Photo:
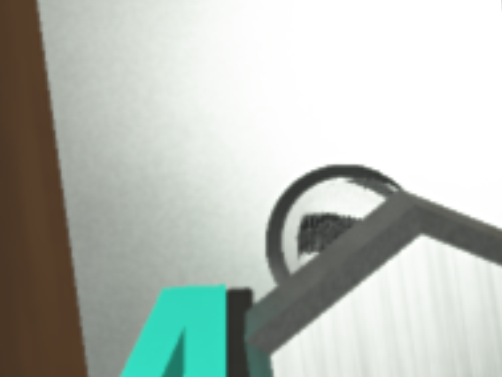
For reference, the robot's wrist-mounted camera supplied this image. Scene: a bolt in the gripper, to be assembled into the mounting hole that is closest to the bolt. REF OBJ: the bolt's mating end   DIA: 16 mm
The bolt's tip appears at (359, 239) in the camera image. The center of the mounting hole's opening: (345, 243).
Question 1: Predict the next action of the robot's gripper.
Tilt the bolt's tail end 6 degrees left, pivoting on its tip. Shift the bolt 1.8 mm left and 0.8 mm down in the image. Then push it straight in.
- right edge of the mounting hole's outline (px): (410, 244)
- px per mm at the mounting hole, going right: 8.0
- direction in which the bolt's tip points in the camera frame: [-0.02, 0.05, 1.00]
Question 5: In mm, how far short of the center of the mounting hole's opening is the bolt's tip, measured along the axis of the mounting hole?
Hard to tell from nearly end-on: probably 0 to 21 mm. A side view would help.
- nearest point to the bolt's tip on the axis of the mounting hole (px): (344, 245)
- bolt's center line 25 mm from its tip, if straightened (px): (348, 267)
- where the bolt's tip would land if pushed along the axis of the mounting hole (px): (359, 238)
